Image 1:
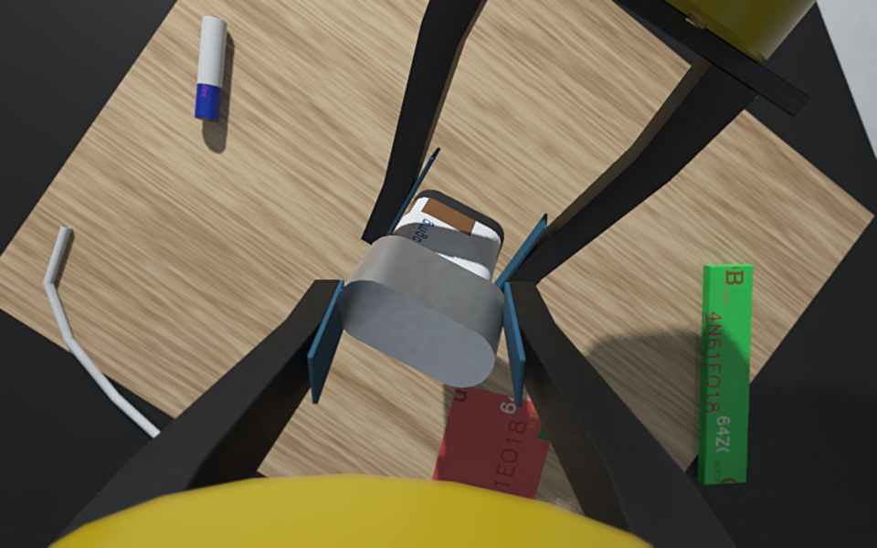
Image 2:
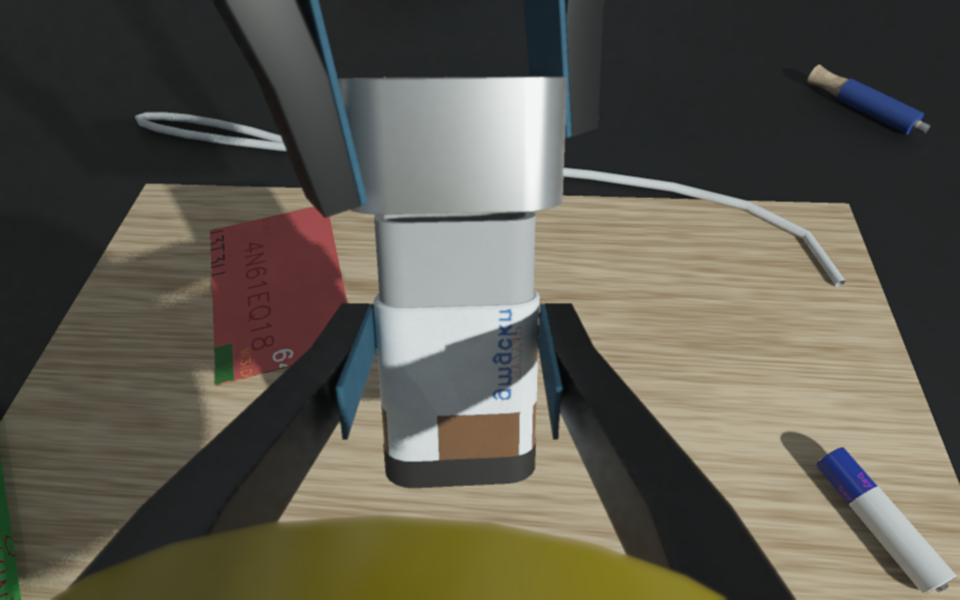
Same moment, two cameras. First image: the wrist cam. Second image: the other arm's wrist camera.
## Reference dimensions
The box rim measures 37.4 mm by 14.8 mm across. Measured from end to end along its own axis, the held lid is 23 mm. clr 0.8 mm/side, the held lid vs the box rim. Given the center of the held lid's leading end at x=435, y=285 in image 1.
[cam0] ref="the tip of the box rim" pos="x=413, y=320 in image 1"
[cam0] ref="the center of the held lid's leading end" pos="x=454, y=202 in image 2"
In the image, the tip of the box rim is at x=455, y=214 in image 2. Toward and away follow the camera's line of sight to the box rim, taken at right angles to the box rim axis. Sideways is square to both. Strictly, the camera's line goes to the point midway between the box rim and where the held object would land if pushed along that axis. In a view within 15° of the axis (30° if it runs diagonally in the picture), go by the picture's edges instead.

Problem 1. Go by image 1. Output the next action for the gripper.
Move the held lid 1.8 mm left and 20.7 mm away from the camera. Then guide it straight on.
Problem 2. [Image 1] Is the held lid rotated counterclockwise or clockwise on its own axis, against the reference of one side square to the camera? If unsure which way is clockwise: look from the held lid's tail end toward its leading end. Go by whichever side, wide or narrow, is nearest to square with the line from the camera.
Clockwise
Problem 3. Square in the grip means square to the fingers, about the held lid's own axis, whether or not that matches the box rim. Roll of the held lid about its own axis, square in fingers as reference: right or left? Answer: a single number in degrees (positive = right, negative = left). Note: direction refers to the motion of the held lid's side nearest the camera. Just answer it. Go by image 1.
24
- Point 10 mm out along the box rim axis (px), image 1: x=404, y=339
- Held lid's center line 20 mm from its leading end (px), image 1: x=417, y=327
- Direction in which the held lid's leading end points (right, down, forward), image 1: [0.22, -0.51, 0.83]
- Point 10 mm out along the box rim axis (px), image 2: x=454, y=171
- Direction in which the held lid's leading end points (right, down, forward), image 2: [0.01, 0.94, 0.35]
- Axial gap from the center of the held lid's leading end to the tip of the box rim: 7.1 mm
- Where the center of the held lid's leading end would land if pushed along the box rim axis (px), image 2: x=455, y=237
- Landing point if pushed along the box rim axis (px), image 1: x=441, y=272
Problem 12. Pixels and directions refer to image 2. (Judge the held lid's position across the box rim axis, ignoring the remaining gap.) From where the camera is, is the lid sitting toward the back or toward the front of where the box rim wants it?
front
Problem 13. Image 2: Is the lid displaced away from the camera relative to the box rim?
No
